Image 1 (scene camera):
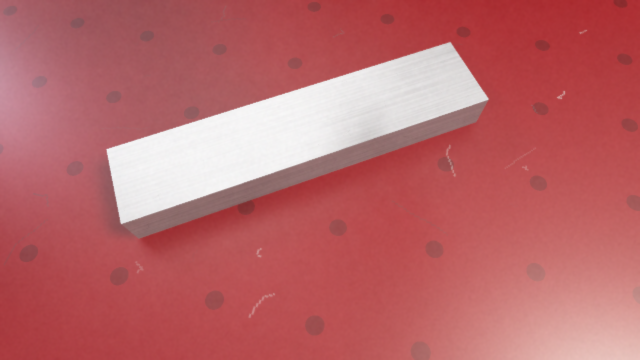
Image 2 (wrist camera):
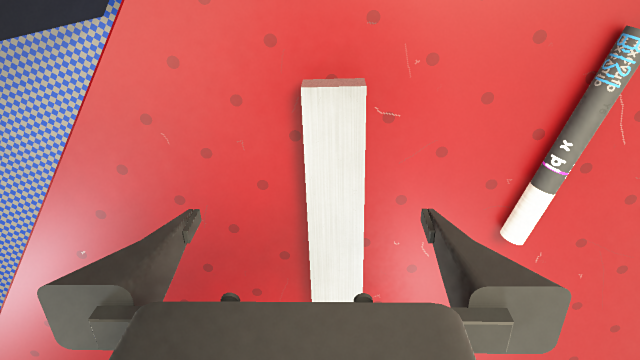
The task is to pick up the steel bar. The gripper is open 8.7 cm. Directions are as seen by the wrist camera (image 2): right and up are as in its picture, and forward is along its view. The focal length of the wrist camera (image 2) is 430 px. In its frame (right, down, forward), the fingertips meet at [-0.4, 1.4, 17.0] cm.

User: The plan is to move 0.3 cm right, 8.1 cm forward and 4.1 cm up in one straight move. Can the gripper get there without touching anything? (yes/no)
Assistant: yes
